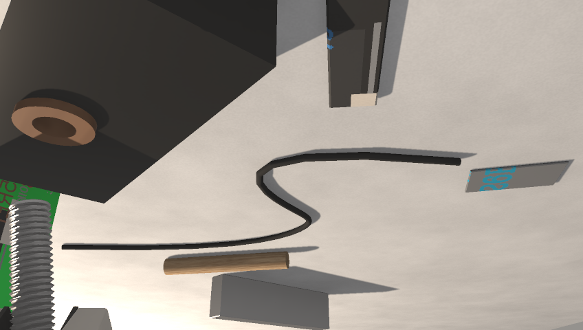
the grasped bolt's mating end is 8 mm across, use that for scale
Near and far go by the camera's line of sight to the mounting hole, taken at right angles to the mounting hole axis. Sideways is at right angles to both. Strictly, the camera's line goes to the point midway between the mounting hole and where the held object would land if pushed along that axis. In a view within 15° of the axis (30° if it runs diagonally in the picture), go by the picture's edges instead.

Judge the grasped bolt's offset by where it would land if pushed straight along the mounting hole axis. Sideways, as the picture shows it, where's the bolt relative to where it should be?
Too far left
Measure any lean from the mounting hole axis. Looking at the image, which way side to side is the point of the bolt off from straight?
Left
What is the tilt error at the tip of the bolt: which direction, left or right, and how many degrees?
Left, 14°
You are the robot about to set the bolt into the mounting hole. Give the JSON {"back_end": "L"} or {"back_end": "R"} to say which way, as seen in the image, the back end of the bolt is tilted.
{"back_end": "R"}
